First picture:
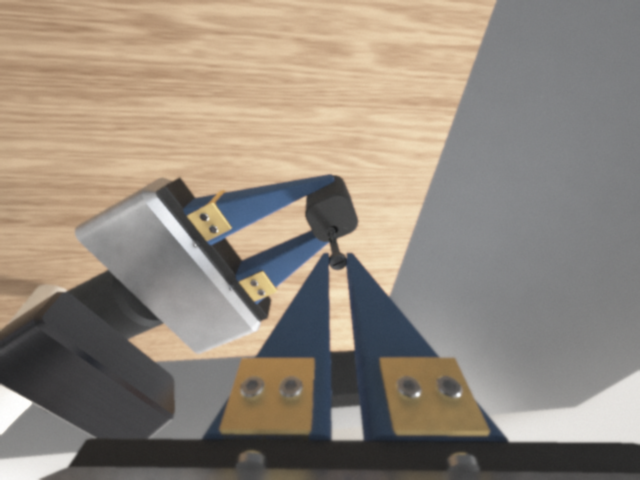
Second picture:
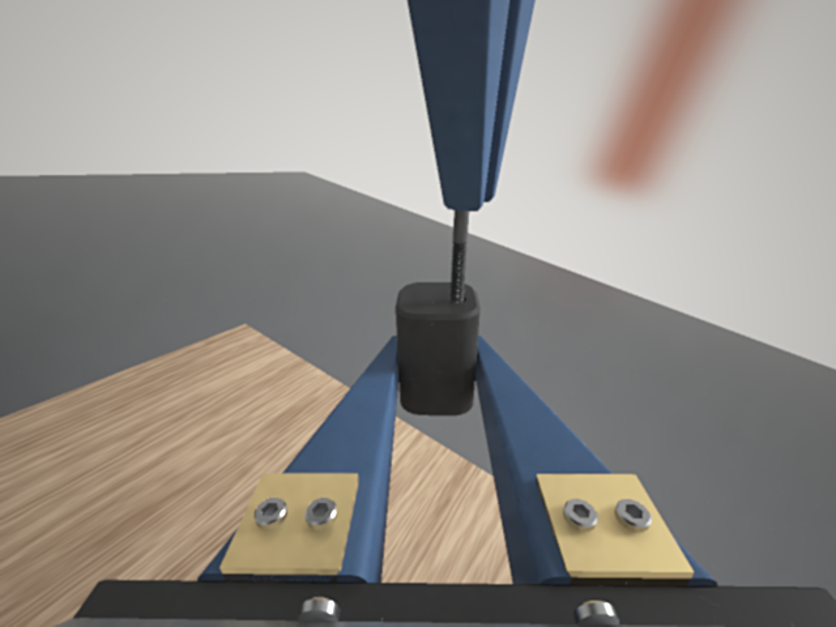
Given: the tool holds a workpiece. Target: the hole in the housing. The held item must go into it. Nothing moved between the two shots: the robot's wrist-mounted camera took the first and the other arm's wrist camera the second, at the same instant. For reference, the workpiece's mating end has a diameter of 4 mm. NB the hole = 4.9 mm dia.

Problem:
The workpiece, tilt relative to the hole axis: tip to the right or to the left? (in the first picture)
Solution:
Left
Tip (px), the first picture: [330, 230]
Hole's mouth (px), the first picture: [333, 229]
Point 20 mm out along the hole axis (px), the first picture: [336, 249]
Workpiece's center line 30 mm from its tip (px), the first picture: [337, 261]
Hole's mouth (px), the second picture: [457, 299]
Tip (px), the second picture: [456, 300]
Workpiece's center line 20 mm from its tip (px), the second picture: [460, 227]
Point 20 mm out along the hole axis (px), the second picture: [460, 228]
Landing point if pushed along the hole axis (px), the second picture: [456, 301]
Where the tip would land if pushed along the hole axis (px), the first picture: [330, 230]
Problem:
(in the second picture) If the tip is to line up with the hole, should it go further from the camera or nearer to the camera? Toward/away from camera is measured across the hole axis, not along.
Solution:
Further
